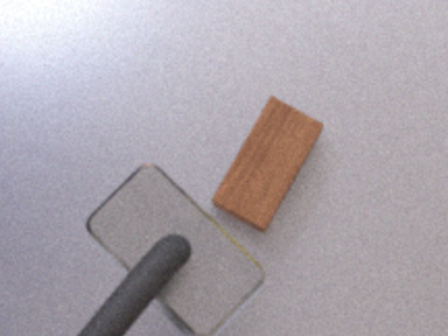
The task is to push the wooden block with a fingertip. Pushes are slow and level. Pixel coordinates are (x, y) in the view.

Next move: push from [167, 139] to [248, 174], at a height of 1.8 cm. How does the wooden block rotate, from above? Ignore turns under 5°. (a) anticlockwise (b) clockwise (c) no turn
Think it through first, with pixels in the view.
In the view, it goes mostly right.
The center of mass is at [267, 164].
The push's line passes below the center of mass.
Pushing right, below the center of mass, turns it counterclockwise.
Answer: a
